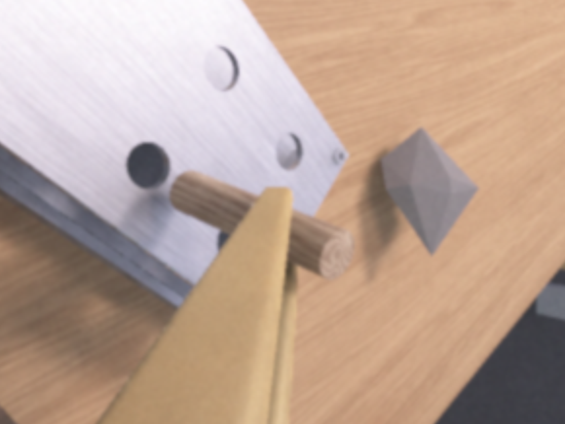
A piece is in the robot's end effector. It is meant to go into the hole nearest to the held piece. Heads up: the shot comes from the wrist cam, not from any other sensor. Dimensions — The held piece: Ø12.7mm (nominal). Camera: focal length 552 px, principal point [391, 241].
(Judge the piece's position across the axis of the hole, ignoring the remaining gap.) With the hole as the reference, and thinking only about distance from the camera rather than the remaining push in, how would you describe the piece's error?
Further from the camera than the target
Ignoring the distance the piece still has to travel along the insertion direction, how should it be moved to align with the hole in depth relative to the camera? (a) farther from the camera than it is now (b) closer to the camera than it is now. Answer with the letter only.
b
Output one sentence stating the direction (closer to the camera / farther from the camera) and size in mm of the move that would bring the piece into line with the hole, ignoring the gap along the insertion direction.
Move it 7.5 mm closer to the camera.
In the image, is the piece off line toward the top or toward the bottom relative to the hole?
Toward the bottom
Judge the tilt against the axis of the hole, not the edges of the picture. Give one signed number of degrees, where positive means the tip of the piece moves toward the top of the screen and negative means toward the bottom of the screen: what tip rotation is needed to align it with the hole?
-10
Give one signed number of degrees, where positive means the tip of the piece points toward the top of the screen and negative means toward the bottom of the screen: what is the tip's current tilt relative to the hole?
10
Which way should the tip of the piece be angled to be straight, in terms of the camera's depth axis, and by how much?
Away from the camera, 3°
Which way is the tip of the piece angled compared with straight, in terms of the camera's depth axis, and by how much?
Toward the camera, 3°
